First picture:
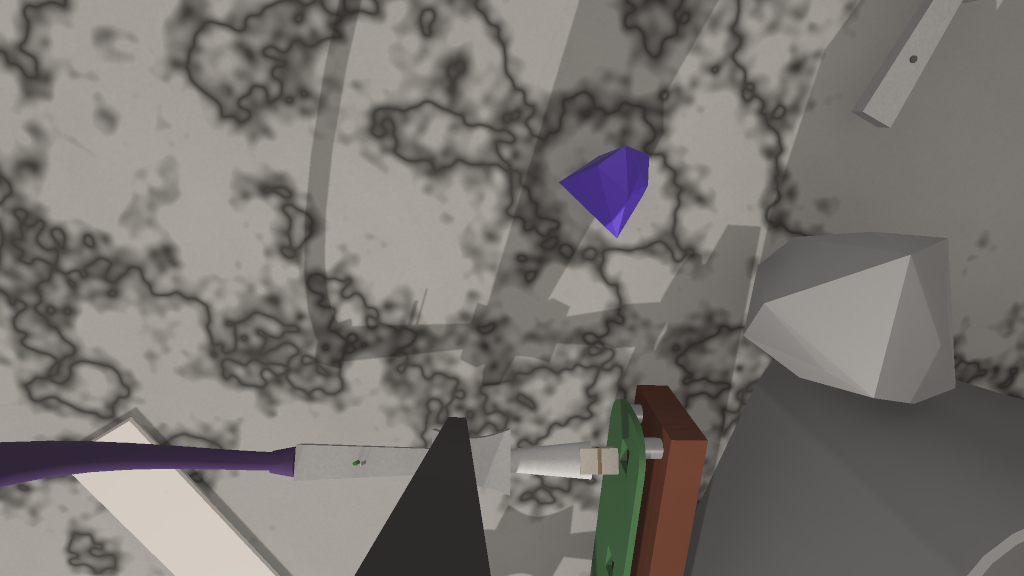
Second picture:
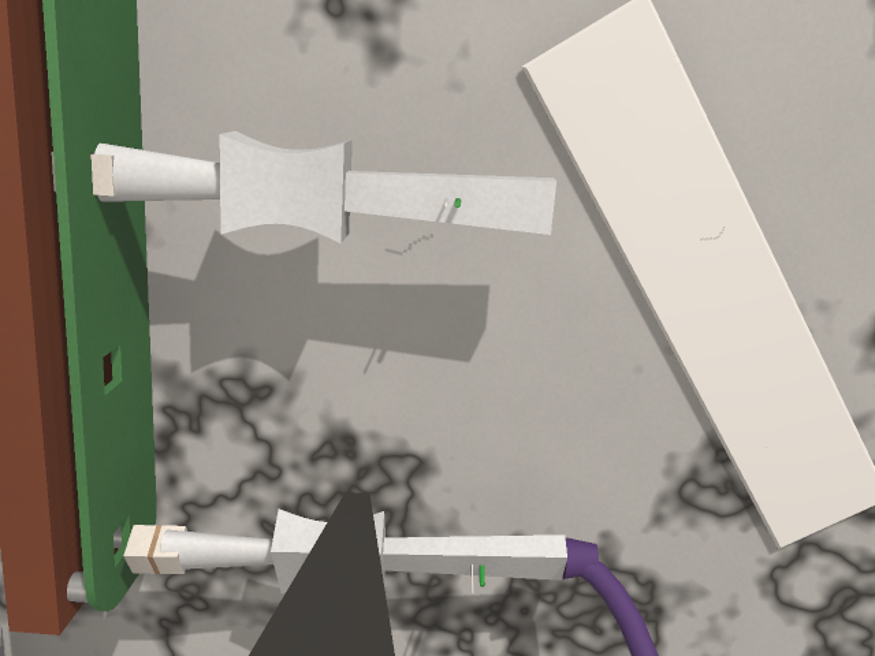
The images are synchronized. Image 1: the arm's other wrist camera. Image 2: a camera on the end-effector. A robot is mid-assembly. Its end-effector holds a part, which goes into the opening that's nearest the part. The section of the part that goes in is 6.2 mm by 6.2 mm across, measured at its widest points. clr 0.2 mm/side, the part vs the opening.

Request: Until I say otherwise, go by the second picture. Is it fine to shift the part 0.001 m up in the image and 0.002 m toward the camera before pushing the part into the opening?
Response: No. That move goes the wrong way. Tilt the part's rear end 3.3 deg down in the image, pivoting on its leading end. Roll it 27.9 deg clockwise, as seen from its rear end. Shift the part 0.001 m up in the image and 0.002 m away from the camera. Then guide it straight in.
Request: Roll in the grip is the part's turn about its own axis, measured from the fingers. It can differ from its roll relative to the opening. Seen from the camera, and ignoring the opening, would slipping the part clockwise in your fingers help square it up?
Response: Yes
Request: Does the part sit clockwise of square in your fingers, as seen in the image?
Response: No
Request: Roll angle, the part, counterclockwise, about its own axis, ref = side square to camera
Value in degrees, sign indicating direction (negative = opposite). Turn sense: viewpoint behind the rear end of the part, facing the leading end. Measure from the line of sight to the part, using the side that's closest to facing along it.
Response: -28.9
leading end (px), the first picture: [615, 460]
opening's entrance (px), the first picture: [624, 456]
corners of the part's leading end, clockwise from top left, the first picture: [612, 446], [618, 448], [619, 474], [613, 471]
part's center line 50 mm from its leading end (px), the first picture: [414, 461]
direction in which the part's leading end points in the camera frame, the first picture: [1.00, 0.01, 0.06]
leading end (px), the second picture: [132, 549]
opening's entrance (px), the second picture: [122, 540]
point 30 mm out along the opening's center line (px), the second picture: [285, 553]
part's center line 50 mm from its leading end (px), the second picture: [409, 554]
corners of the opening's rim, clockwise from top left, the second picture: [128, 515], [130, 546], [115, 566], [113, 534]
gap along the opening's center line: 0.003 m
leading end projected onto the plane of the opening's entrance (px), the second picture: [117, 547]
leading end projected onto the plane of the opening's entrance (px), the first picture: [626, 460]
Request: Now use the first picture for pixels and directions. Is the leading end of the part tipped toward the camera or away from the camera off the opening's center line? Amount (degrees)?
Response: toward, 3.2 deg
